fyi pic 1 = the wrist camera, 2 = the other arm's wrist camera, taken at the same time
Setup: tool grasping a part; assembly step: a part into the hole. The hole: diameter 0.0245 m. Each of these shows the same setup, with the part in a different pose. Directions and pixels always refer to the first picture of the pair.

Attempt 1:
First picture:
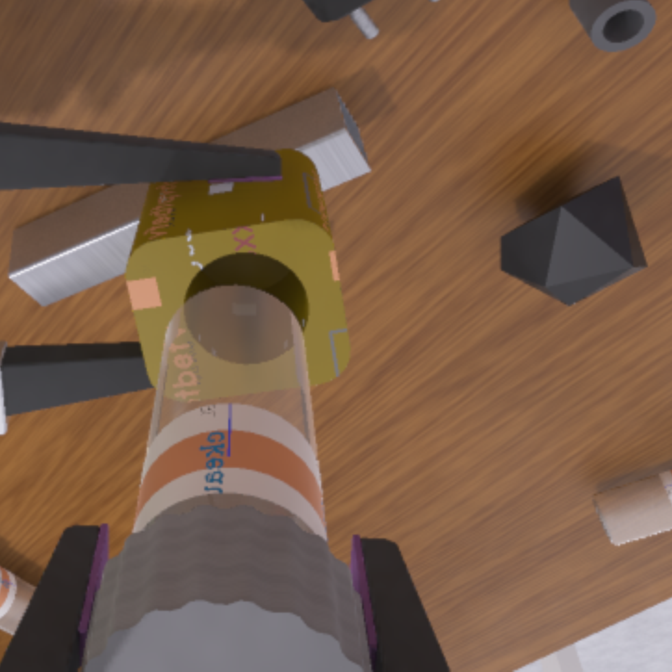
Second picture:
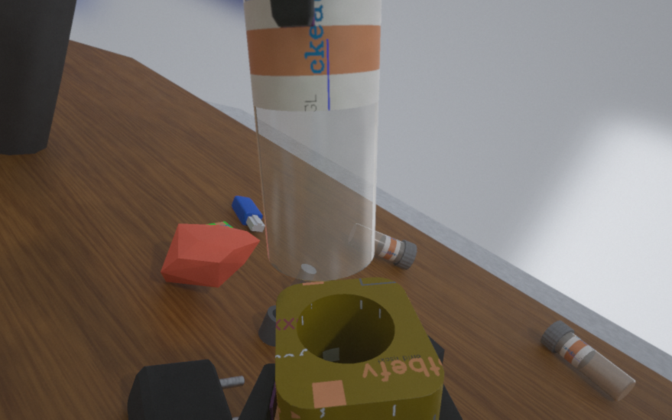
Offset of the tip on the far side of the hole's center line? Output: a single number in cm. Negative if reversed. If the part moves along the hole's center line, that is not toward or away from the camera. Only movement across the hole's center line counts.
-0.53

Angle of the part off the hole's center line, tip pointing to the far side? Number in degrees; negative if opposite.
0.0

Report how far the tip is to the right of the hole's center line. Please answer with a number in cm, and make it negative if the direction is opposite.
-0.21

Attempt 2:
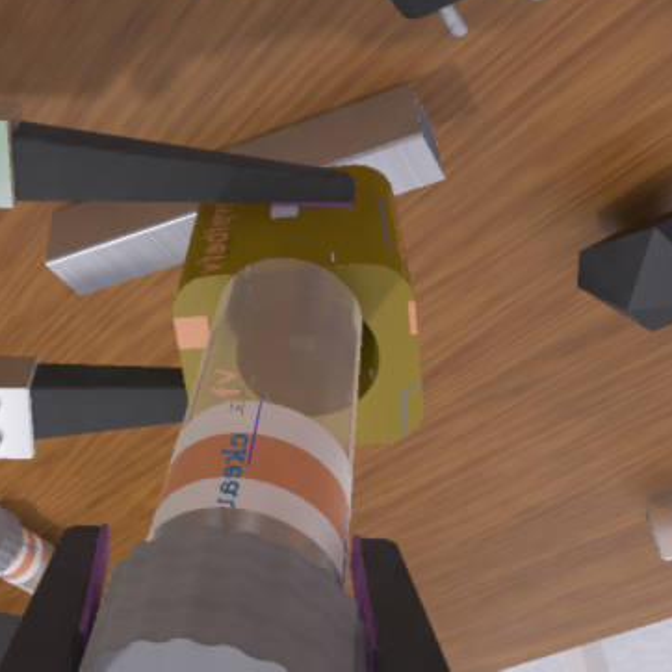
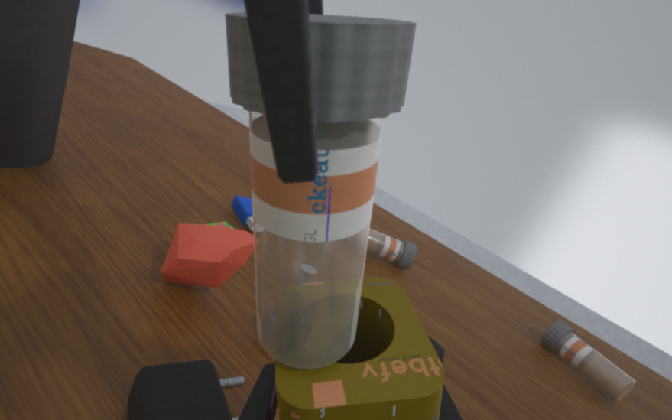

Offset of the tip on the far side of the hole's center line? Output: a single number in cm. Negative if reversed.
-0.95

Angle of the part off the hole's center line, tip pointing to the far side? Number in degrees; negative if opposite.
-4.8

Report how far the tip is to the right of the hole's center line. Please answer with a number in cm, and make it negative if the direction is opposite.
-0.30
